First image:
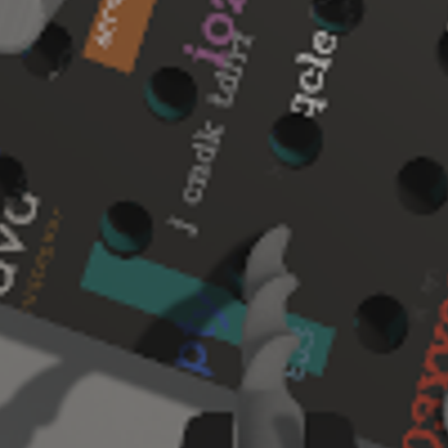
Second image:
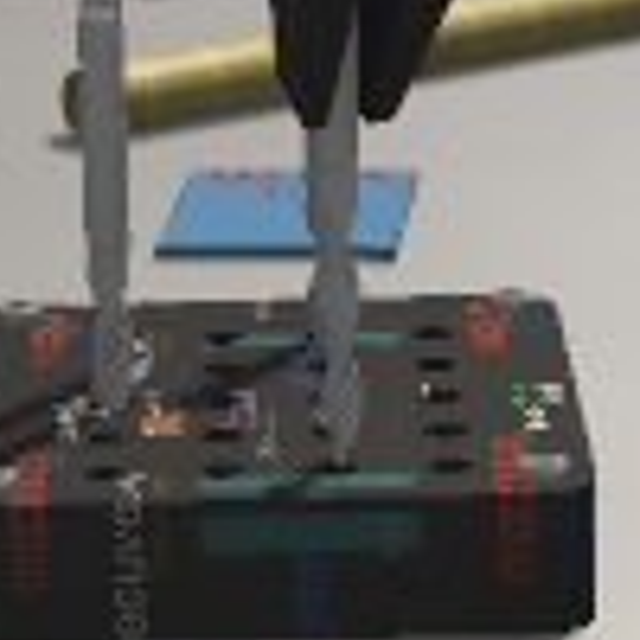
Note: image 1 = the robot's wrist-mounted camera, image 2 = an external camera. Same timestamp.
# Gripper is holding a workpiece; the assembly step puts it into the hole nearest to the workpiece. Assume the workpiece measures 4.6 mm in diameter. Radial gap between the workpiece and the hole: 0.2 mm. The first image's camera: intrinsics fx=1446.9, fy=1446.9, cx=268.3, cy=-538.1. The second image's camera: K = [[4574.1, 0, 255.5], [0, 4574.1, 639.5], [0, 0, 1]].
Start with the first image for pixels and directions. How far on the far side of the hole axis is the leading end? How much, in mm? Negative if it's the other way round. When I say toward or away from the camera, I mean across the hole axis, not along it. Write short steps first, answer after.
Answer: The first image: leading end at [271, 248], hole at [253, 276]
The second image: leading end at [342, 458], hole at [335, 468]
Let g be the gap along the axis, d the offset away from the first image's camera, and s the offset to the right in the first image
s ≈ 1.6 mm
In the first image it looks -2.2 mm out along the axis: 0.33 g + 0.94 d - 0.02 s = -2.2
In the second image it looks 1.0 mm out along the axis: 0.95 g - 0.3 d + 0.1 s = 1.0
Solving: g = 0.1 mm, d = -2.4 mm
=> -2.4

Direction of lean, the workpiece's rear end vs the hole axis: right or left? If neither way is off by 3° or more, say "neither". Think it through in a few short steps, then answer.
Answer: Leading end at [271, 248]
30 mm back along its center line: [269, 408]
If it were straight, that would be at [271, 406]
The difference has a component of 1.2 px left
At about 14.5 px/mm, that's 1.2 / 14.5 = 0.1 mm
Its rear end leans asin(0.1 / 30) = 0° that way
=> neither

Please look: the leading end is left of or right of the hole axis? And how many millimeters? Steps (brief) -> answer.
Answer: Leading end at [271, 248], hole at [253, 276]
Gap along the axis ≈ 0.2 mm
Pushed straight in, it lands at [271, 248]
Its miss has a component of 17.8 px right
Scale that way ≈ 11.19 px/mm
Offset = 17.8 / 11.19 = 1.6 mm
=> 1.6 mm right

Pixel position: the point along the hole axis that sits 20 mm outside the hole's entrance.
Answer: [249, 377]

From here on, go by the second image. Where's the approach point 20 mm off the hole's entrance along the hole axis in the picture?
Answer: [332, 285]

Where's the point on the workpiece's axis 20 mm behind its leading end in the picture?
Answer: [339, 276]

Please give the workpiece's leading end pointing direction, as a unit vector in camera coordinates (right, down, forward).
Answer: [0.02, 0.93, 0.36]

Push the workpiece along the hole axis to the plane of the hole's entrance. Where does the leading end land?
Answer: [342, 460]

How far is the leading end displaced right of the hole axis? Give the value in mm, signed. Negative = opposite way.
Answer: 0.7

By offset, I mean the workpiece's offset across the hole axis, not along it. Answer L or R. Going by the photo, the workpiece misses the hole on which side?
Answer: R
